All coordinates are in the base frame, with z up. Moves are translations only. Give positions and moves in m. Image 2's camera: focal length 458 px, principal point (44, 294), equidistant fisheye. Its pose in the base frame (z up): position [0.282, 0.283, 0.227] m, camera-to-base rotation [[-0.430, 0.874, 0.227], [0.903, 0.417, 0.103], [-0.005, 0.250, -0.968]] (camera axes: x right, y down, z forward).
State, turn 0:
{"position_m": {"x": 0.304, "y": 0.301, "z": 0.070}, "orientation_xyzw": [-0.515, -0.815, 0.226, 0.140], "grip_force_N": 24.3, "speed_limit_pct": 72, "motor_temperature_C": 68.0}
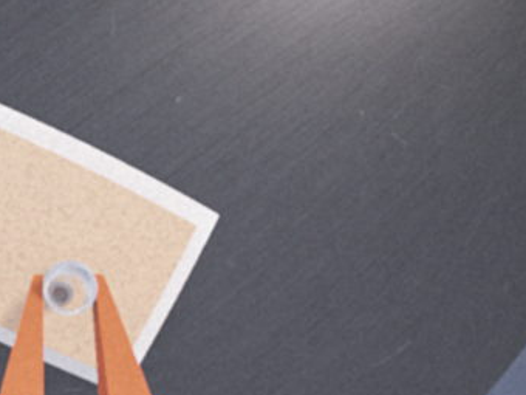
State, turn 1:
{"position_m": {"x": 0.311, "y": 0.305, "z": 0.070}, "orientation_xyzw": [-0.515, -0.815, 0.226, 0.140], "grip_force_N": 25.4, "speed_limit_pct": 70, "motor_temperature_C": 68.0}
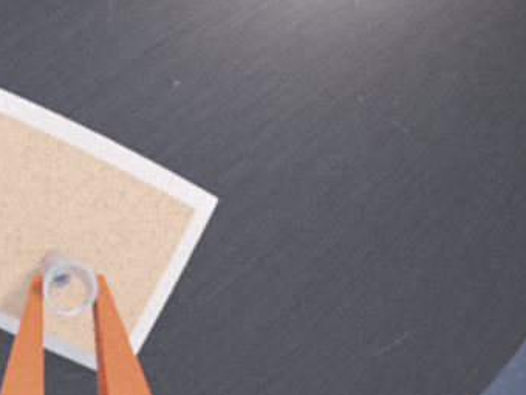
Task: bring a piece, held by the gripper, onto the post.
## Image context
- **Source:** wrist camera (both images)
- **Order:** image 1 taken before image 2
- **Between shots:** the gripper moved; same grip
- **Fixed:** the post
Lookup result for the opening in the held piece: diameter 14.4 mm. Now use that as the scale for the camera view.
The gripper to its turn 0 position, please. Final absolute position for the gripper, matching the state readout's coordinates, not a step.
{"x": 0.304, "y": 0.301, "z": 0.070}
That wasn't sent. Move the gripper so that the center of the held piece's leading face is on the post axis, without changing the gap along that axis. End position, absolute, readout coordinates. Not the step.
{"x": 0.310, "y": 0.301, "z": 0.070}
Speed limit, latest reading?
70%
